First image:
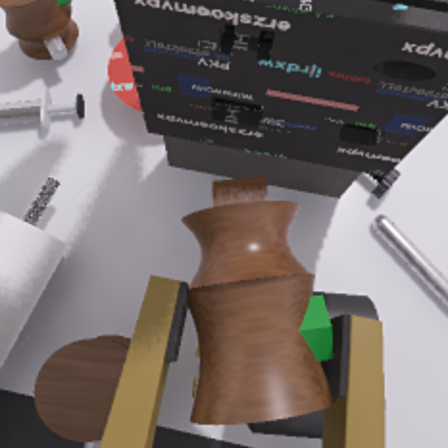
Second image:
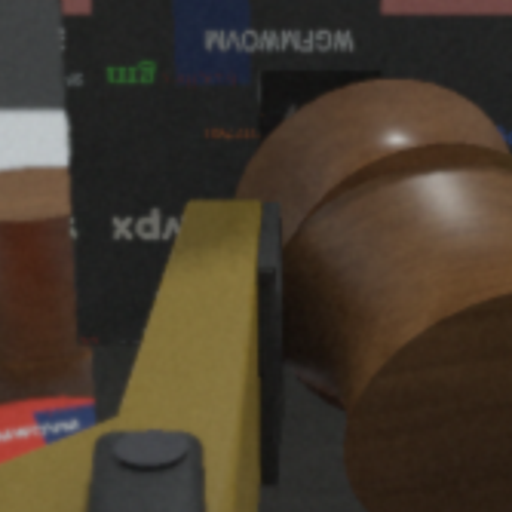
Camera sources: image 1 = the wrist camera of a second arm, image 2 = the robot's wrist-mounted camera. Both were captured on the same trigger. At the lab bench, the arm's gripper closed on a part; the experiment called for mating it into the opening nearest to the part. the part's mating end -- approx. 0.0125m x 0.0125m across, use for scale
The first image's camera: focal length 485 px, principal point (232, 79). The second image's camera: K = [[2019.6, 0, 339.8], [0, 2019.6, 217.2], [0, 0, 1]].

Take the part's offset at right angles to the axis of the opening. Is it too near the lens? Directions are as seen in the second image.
Yes
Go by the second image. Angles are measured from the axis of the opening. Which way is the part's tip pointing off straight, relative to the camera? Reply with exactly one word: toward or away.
toward
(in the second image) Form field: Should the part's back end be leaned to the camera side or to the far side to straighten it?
The back end should be leaned 4° to the camera side.
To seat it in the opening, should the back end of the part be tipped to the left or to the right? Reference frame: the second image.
left
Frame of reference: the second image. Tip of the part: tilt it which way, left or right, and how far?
17° to the right
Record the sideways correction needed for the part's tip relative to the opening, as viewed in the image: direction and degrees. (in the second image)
Right, 17°
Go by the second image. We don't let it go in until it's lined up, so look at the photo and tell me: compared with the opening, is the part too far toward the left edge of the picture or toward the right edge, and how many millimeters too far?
Toward the right edge, 3.4 mm
